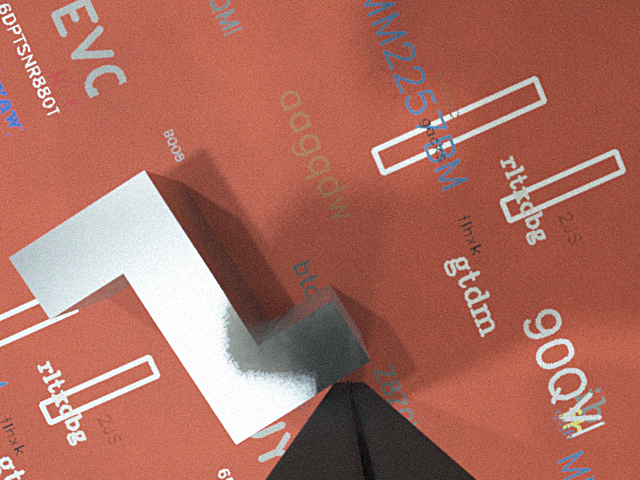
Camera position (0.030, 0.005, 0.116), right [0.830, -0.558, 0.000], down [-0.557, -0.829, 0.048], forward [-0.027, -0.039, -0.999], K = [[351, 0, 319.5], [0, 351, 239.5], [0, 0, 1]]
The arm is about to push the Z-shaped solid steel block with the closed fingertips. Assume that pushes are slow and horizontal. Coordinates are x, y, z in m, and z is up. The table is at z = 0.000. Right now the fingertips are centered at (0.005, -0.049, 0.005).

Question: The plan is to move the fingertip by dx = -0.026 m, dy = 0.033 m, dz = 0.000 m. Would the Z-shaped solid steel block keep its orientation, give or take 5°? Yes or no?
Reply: No
